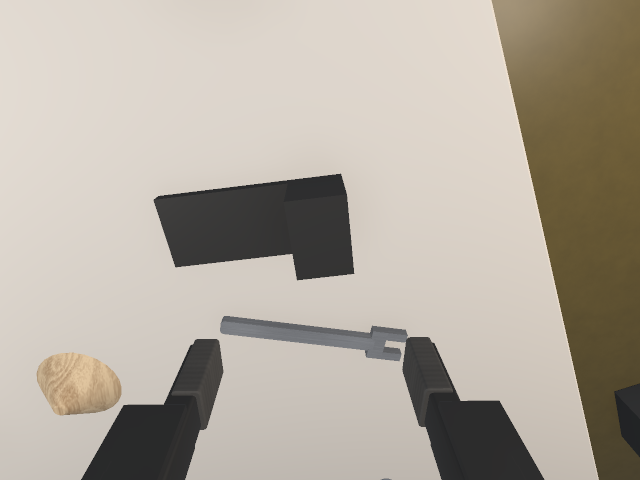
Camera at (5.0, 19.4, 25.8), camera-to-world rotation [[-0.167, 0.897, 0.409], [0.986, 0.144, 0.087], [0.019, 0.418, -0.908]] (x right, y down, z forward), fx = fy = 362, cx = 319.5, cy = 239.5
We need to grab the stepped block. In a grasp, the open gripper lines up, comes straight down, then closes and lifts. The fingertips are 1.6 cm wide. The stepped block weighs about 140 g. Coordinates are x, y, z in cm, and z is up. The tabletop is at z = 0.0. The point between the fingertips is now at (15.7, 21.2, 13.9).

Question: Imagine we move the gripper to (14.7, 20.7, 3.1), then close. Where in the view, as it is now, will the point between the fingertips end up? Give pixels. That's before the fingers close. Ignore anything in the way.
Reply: (308, 230)

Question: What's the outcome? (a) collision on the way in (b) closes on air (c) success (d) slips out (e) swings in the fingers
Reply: c

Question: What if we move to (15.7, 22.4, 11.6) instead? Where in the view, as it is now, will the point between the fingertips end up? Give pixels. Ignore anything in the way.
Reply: (338, 324)

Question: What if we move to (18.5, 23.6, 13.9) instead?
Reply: (356, 407)

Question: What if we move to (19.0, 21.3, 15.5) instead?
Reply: (304, 443)

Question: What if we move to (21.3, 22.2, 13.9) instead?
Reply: (314, 445)

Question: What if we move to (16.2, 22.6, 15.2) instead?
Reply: (345, 389)

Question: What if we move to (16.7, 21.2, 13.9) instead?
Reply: (309, 372)

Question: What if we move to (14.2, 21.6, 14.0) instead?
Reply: (328, 328)

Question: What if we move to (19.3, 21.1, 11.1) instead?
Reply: (301, 367)
